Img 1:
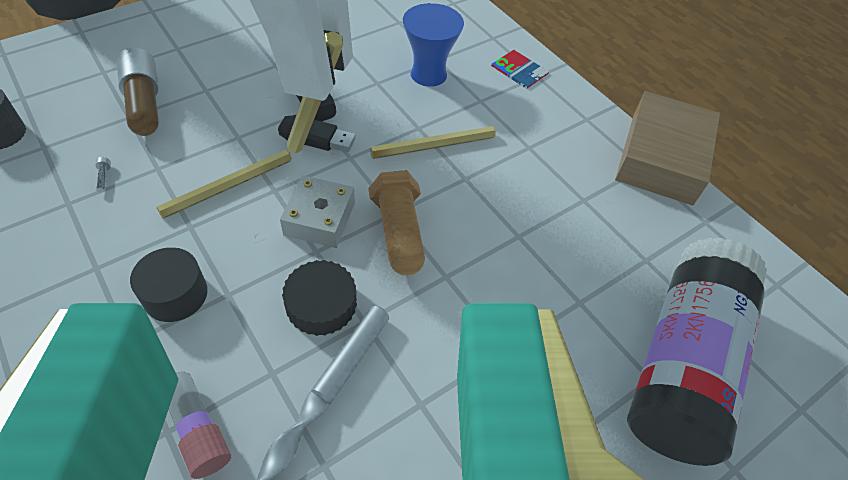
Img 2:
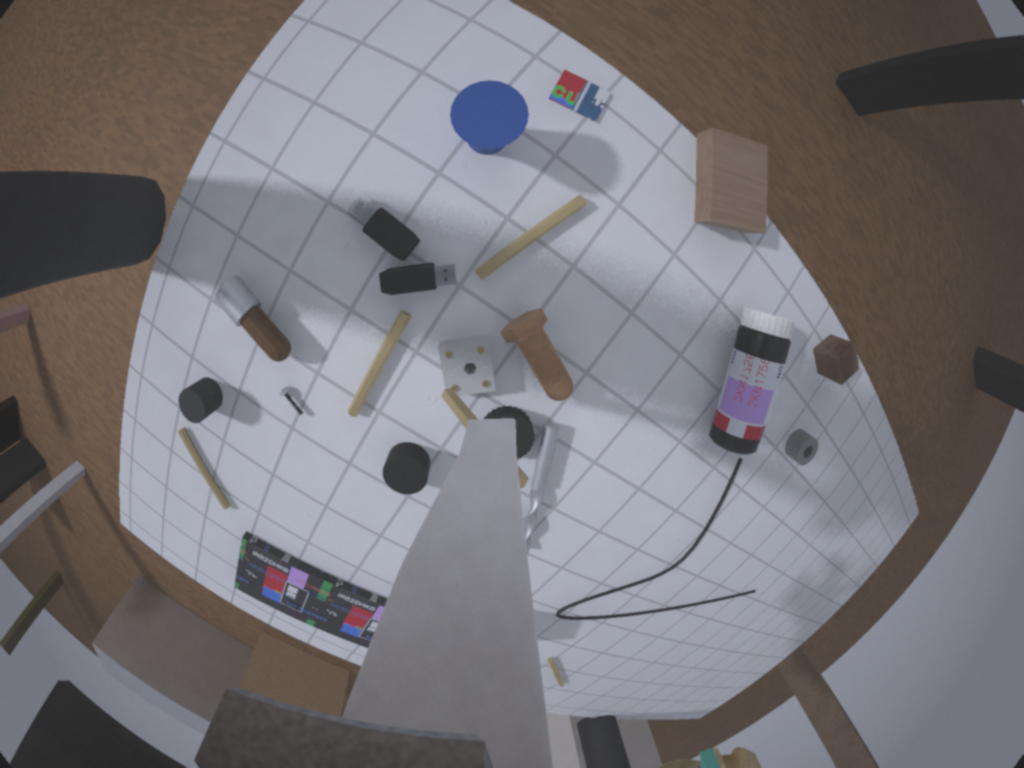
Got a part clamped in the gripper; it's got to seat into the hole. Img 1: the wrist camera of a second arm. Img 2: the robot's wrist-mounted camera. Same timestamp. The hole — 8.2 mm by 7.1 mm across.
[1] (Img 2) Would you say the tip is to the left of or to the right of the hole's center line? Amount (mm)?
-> left, 10.3 mm
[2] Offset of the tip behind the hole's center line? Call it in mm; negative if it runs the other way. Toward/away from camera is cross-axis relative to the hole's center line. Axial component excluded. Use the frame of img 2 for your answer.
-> 2.5
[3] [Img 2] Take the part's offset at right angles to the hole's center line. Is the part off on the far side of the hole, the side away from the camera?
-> Yes
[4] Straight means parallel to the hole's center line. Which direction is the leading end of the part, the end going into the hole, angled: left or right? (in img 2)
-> left
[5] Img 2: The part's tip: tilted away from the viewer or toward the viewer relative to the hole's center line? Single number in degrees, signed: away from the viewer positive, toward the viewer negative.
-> 0
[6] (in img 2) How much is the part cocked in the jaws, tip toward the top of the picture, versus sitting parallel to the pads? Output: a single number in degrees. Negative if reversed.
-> 4
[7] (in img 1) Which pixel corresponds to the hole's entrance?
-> [321, 203]
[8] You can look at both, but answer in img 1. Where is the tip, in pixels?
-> [294, 147]
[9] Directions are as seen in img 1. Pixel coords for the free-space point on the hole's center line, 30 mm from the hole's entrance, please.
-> [316, 164]
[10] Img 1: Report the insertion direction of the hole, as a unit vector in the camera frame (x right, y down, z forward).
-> [-0.06, 0.59, 0.81]
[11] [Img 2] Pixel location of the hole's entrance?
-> [470, 368]
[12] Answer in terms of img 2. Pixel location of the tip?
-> [448, 394]
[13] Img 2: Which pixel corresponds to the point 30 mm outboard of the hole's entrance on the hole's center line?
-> [469, 386]
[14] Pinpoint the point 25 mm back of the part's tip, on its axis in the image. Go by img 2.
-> [465, 415]
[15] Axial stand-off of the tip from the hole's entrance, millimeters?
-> 38.6 mm
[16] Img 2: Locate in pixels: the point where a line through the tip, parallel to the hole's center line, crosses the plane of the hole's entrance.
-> [452, 370]
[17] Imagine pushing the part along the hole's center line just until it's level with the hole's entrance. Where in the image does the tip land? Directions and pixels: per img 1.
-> [302, 198]
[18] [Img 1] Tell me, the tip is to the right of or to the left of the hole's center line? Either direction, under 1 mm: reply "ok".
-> left
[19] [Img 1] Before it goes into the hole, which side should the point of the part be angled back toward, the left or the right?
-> It should be angled back toward the right.
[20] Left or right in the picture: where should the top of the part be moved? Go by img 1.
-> Left
